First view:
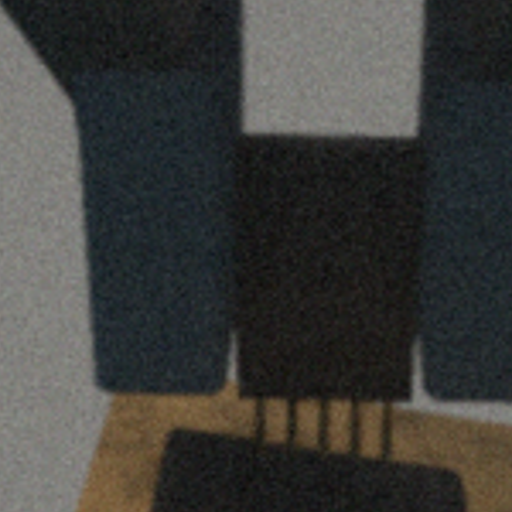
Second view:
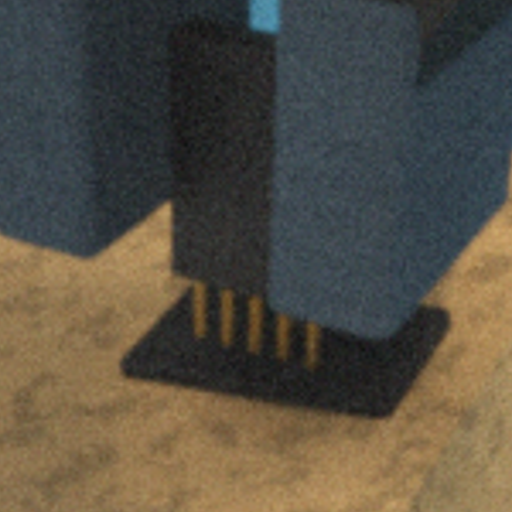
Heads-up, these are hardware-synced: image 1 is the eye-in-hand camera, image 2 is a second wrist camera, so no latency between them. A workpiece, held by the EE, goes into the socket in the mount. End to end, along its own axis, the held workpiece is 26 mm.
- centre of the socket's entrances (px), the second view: [283, 333]

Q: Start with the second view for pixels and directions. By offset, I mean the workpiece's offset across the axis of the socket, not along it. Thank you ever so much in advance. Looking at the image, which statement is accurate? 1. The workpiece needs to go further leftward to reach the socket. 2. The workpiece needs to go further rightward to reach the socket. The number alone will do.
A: 2

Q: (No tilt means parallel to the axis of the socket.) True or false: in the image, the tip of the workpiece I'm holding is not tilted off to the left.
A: False

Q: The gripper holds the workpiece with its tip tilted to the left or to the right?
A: The tip is tilted to the left.
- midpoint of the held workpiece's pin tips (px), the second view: [255, 349]
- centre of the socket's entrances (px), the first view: [316, 486]
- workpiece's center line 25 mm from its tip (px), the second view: [262, 56]
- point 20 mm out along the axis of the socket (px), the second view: [244, 114]

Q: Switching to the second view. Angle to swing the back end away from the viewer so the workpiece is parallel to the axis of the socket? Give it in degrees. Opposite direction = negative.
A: 0
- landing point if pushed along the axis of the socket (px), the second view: [257, 359]
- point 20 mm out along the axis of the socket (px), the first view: [361, 246]
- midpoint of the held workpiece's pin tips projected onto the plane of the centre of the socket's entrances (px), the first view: [321, 464]

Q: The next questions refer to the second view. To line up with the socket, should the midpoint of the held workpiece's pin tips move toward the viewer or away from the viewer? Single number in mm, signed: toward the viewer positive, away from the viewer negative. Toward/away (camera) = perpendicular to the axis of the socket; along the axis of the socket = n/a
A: -3.2

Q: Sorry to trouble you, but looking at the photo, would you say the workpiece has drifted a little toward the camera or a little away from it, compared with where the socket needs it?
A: toward
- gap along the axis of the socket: 1.0 mm
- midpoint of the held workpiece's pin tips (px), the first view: [323, 453]
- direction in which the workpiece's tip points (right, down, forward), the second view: [-0.03, 0.85, 0.52]
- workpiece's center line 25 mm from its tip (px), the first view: [330, 160]
